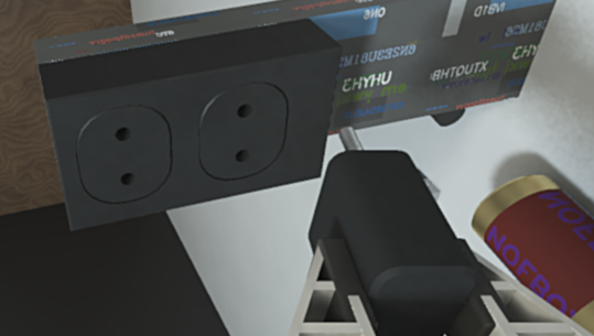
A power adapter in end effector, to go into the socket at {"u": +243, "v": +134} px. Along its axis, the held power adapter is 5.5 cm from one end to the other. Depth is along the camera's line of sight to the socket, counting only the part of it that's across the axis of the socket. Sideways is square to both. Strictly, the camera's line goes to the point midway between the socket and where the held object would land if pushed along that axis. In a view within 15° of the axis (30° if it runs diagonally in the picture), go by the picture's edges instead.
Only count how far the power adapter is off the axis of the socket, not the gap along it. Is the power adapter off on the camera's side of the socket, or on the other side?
the camera's side

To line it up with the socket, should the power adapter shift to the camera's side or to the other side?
the other side

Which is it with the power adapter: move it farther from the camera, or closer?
Move it farther from the camera, 3 mm.

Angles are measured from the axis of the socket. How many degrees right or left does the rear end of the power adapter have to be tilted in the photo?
12° right.

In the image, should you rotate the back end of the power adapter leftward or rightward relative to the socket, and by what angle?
Rightward, 12°

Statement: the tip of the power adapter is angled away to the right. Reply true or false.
true

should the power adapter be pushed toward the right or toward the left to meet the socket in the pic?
toward the left

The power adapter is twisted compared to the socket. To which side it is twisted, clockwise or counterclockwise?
Clockwise

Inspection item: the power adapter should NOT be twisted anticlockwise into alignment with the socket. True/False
False
